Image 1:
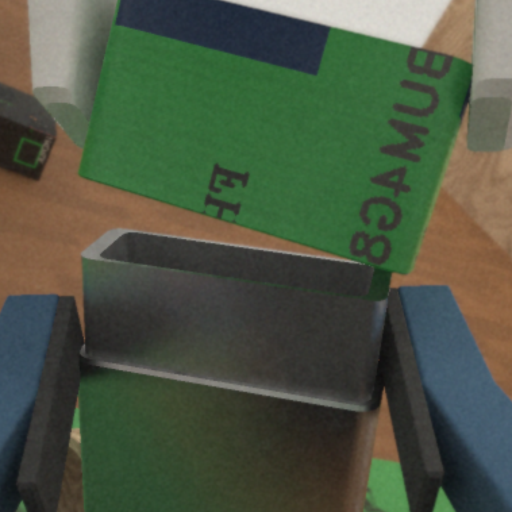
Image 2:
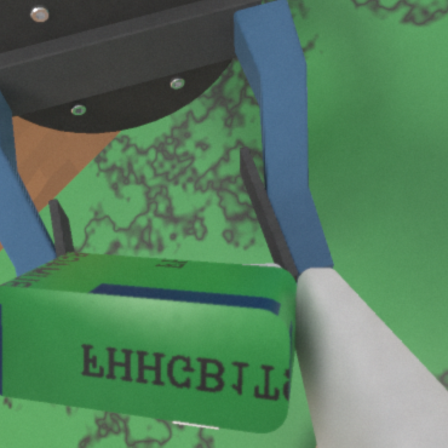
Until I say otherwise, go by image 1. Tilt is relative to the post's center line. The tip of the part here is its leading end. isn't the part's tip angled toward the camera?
yes
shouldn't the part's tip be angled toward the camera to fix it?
no
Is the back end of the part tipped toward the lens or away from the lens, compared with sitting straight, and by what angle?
Away from the lens, 15.5°
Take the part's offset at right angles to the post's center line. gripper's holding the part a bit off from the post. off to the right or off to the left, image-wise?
to the right
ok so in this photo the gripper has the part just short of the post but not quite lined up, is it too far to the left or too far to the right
too far to the right
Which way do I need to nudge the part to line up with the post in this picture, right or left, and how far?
Left, 0.9 mm
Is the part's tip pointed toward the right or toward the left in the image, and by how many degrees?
Toward the left, 12.4°
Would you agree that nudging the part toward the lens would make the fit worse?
No
